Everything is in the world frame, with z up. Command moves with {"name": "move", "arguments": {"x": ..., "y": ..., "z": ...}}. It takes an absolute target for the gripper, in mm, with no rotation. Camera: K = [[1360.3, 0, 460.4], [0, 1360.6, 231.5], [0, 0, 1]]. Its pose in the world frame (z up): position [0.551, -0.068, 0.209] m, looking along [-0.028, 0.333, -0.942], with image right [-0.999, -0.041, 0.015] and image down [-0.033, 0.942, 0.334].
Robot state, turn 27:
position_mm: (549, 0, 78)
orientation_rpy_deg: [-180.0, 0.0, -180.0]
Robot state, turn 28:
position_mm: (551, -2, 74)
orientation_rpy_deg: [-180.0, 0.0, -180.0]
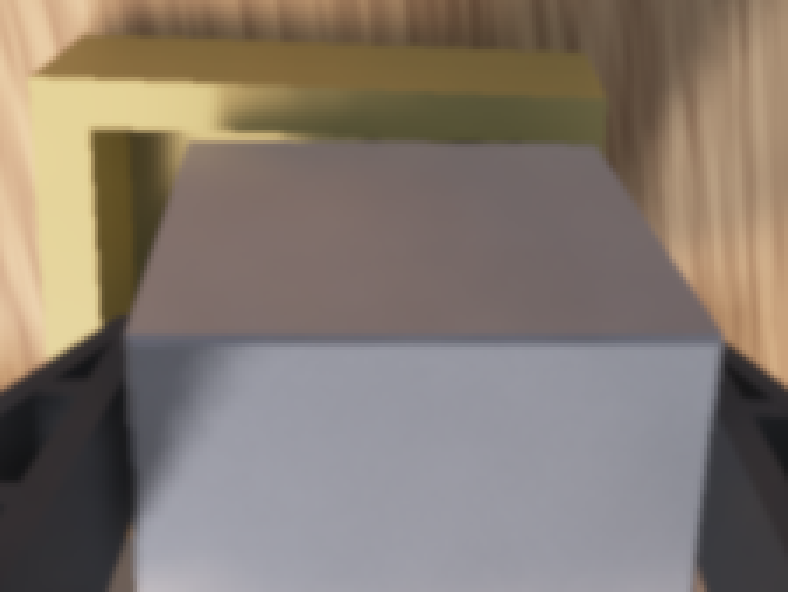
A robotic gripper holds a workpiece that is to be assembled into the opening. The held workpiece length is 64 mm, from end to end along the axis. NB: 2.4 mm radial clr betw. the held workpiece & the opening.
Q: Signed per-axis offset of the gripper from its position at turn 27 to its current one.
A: (2, -2, -4)
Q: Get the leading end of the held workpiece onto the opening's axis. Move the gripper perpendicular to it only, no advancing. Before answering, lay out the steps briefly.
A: Now at (551, -2, 74)
Move by (12, 3, 0)
x: 551 + 12 = 563
y: -2 + 3 = 1
z: 74 + 0 = 74
Answer: {"name": "move", "arguments": {"x": 563, "y": 1, "z": 74}}
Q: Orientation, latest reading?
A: [-180.0, 0.0, -180.0]
